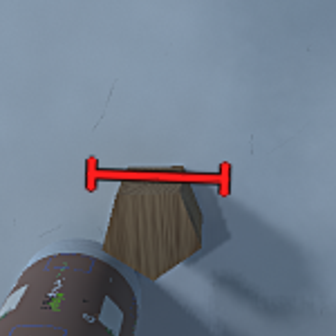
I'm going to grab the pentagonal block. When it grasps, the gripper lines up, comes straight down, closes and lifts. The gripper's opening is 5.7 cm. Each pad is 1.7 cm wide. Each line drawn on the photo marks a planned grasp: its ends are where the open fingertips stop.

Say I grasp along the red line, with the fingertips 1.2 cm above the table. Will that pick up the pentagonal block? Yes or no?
Yes
